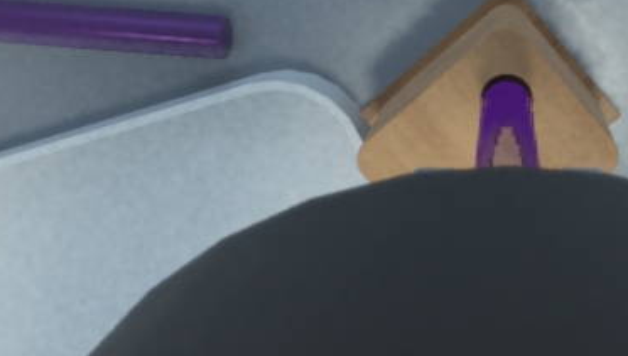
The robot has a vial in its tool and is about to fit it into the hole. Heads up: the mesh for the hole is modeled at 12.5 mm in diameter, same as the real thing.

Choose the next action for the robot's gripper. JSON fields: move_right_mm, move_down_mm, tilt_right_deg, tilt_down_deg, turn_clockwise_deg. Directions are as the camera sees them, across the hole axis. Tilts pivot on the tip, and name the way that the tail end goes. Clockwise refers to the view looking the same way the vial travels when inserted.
{"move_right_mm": 0.0, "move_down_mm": -0.1, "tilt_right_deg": 0, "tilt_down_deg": 0, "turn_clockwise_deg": 0}
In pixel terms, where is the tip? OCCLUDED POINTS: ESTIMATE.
[506, 105]
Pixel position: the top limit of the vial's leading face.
[506, 82]
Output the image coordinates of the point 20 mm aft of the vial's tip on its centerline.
[506, 127]
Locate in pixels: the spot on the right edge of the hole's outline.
[533, 100]
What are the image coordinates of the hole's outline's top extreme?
[506, 73]
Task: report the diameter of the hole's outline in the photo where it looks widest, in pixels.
53 px
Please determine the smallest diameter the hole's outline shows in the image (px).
52 px
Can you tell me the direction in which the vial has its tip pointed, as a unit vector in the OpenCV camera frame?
[0.00, -0.35, 0.94]
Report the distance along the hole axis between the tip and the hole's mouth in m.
Can't tell exactly from nearly end-on: about 0.0020 to 0.0240 m. A look from the side would help.
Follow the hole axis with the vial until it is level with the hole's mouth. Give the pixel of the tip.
[506, 100]
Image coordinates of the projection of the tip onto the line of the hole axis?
[506, 105]
